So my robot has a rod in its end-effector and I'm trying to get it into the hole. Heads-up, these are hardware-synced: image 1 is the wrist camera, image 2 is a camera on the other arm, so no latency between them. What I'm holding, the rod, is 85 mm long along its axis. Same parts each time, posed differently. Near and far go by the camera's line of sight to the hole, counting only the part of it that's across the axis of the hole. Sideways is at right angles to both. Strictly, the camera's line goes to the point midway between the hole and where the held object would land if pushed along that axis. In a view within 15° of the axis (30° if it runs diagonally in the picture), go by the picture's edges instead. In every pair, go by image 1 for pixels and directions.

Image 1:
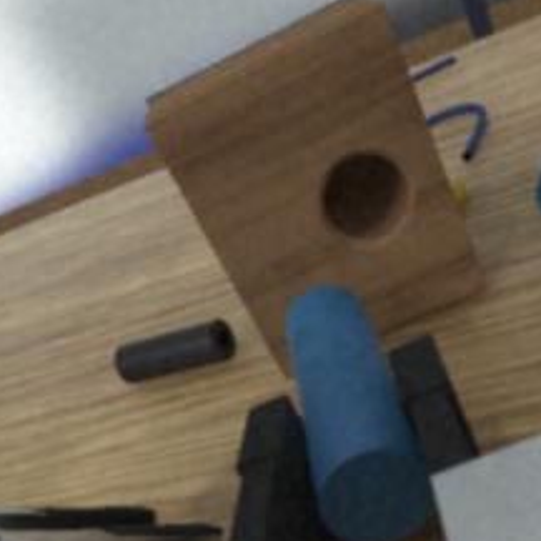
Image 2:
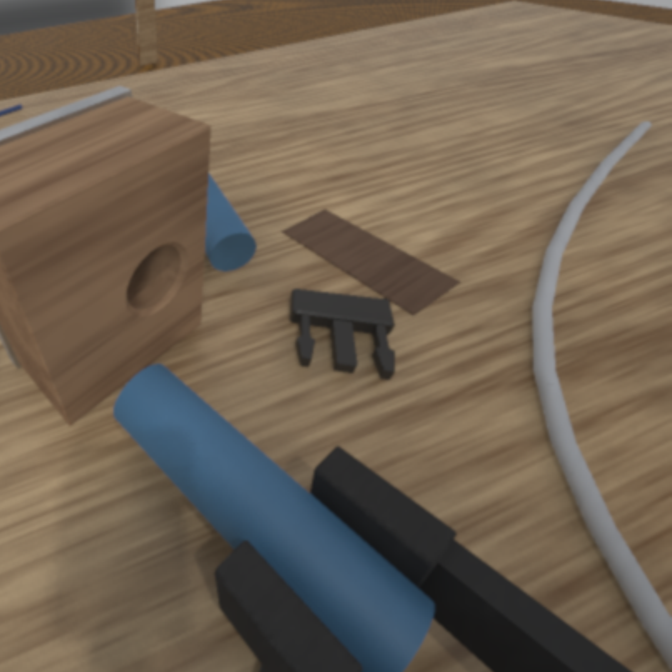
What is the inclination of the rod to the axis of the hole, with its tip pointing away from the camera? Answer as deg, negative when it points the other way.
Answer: 0

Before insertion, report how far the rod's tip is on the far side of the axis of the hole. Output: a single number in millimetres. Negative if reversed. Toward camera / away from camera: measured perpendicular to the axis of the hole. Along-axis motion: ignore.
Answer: 23.1

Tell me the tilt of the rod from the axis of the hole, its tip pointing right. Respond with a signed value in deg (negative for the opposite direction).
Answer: 0
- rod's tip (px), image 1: [326, 323]

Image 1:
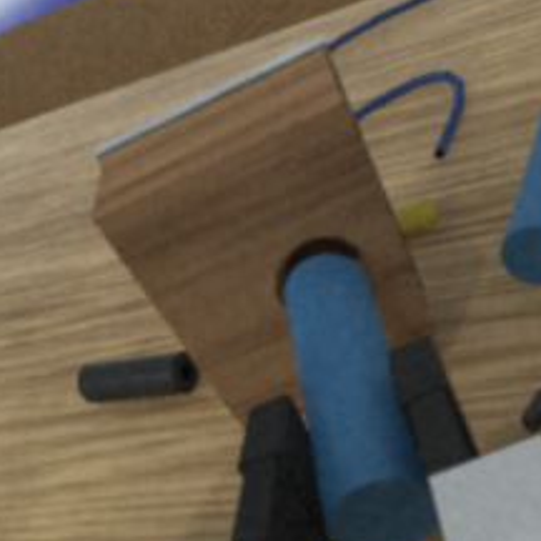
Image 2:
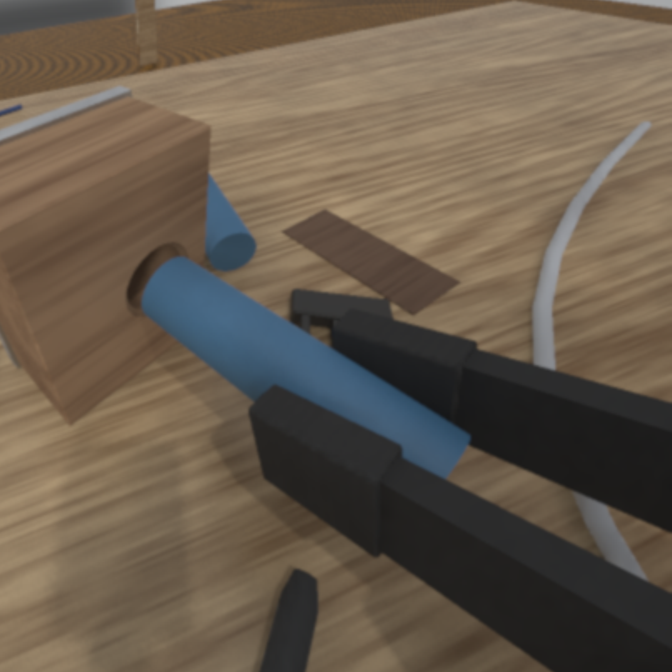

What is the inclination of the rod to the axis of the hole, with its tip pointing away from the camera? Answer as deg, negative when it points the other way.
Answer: 0

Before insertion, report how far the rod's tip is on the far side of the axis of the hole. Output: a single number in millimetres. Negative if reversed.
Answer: -0.4

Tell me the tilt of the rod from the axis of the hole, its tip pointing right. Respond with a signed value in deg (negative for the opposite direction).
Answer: 0
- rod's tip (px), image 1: [326, 290]

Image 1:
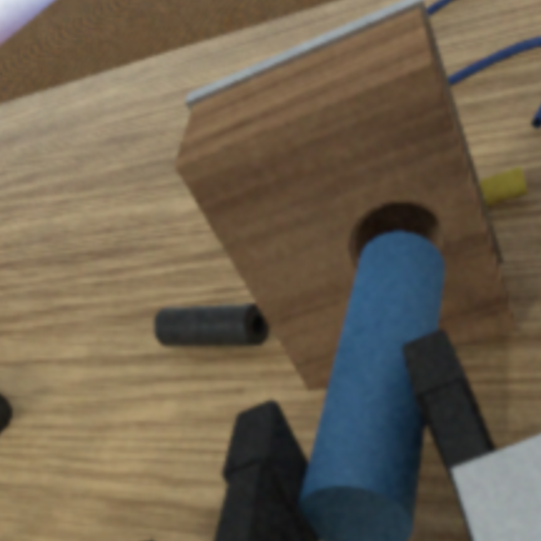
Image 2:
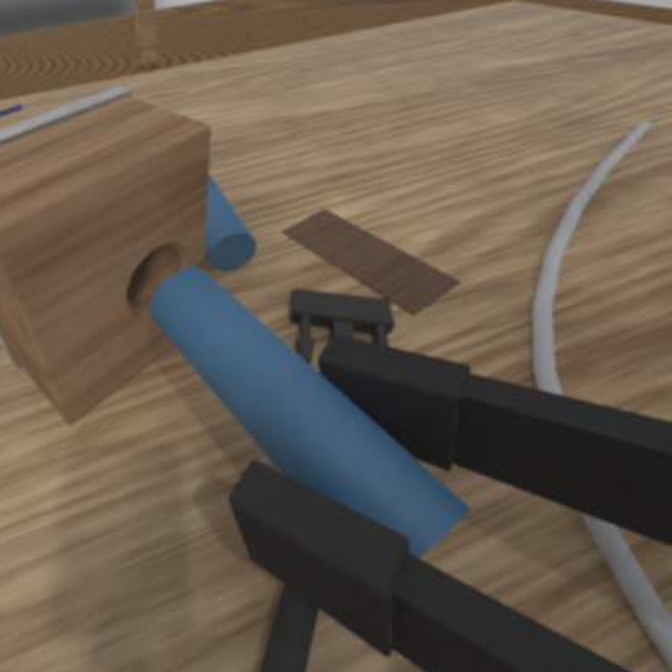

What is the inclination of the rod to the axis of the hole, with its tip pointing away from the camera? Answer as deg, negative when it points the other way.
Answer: -2

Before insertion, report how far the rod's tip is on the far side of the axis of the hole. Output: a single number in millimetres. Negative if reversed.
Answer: 0.1

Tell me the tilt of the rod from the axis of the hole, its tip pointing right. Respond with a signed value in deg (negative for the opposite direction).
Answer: 11
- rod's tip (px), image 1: [401, 268]

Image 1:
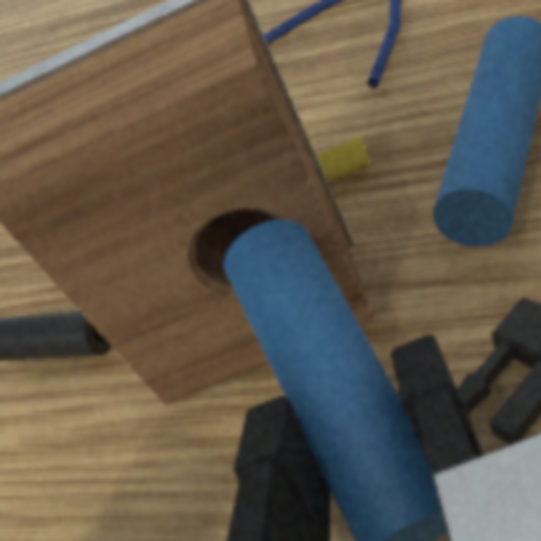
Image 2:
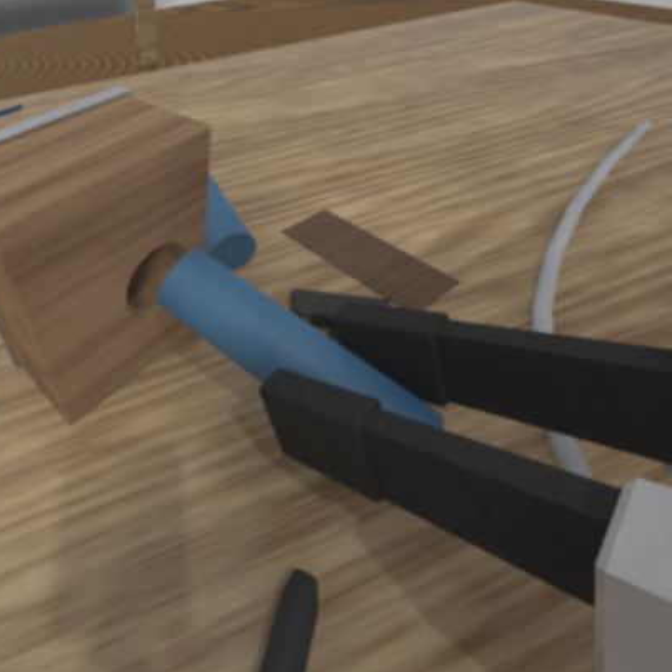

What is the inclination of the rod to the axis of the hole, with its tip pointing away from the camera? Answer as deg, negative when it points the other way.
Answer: -12

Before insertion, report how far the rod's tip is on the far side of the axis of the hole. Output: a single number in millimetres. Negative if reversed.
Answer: -1.7

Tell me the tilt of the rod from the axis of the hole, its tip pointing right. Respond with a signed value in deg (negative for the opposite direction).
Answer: -12
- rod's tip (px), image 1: [267, 253]

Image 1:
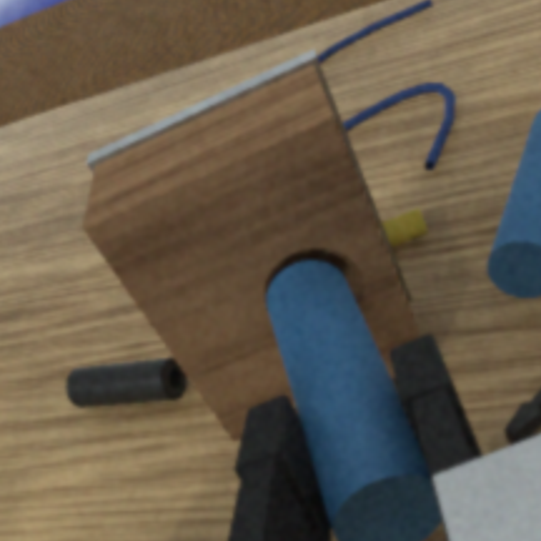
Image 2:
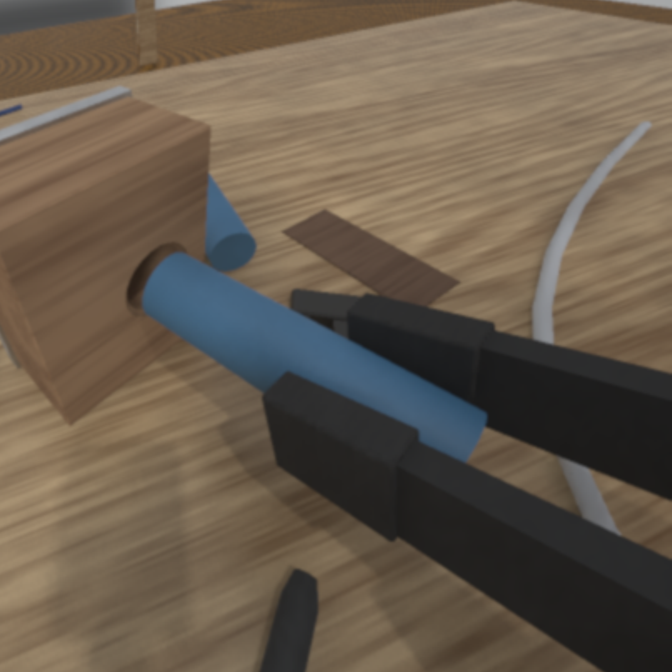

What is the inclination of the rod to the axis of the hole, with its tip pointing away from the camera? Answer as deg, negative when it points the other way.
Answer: 1

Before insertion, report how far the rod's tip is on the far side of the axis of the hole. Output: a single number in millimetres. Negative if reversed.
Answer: -2.8

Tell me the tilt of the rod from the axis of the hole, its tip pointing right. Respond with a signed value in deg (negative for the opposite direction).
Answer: -5
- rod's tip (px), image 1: [307, 297]
